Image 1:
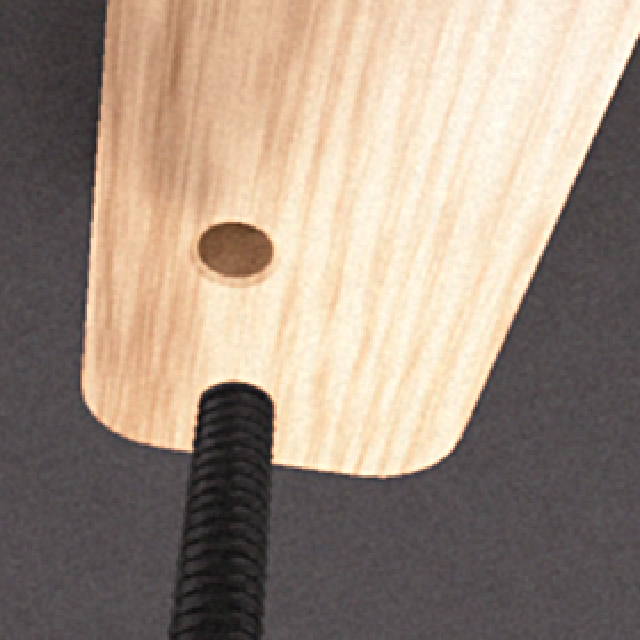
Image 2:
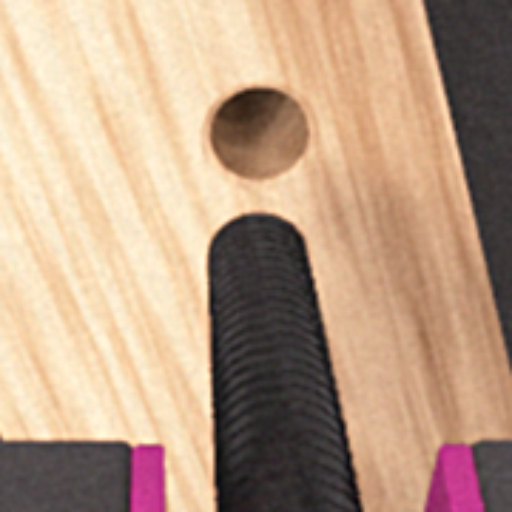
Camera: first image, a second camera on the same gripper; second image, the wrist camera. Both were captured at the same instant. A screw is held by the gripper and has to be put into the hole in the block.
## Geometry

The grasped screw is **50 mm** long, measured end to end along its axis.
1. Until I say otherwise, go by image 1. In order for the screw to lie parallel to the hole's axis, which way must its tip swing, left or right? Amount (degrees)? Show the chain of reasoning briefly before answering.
Tip at (237, 404)
20 mm back along its center line: (218, 605)
If it were straight, that would be at (218, 605)
The difference has a component of 0.0 px right
At about 12.08 px/mm, that's 0.0 / 12.08 = 0.0 mm
Its back end leans asin(0.0 / 20) = 0° that way
Answer: 0°

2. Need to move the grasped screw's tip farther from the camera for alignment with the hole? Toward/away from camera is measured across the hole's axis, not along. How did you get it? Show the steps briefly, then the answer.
Image 1: tip at (237, 404), hole at (234, 255)
Image 2: tip at (256, 256), hole at (260, 137)
Let g be the gap along the axis, d the offset away from image 1's camera, and s the offset to the right in image 1
s ≈ 1.9 mm
In image 1 it looks 14.5 mm out along the axis: 0.7 g + 0.71 d - 0.01 s = 14.5
In image 2 it looks 8.8 mm out along the axis: 0.36 g - 0.91 d + 0.19 s = 8.8
Solving: g = 21.5 mm, d = -0.8 mm
Answer: Yes
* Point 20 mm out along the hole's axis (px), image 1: (219, 395)
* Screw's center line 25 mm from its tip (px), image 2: (280, 448)
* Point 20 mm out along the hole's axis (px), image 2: (274, 230)
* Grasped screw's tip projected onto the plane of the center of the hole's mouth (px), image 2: (244, 152)
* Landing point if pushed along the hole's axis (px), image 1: (251, 251)
